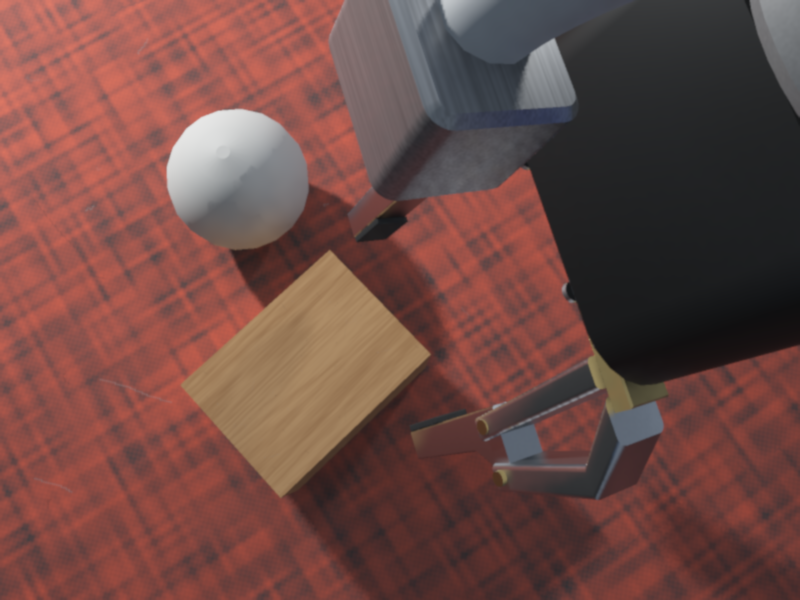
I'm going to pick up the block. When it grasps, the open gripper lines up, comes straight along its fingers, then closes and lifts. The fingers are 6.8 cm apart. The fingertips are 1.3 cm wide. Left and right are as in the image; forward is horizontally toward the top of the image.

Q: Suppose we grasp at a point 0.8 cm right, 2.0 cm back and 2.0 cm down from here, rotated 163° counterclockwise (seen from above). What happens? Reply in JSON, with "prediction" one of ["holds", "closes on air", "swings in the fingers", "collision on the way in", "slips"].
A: {"prediction": "closes on air"}
